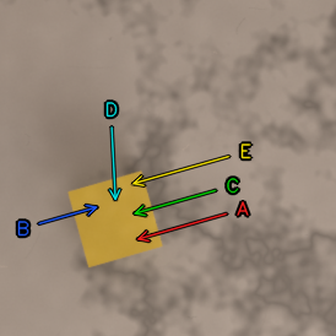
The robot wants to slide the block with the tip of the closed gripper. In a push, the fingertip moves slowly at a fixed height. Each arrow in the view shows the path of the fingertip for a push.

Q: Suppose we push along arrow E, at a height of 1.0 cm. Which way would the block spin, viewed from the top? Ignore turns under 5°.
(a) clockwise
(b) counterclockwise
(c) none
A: b
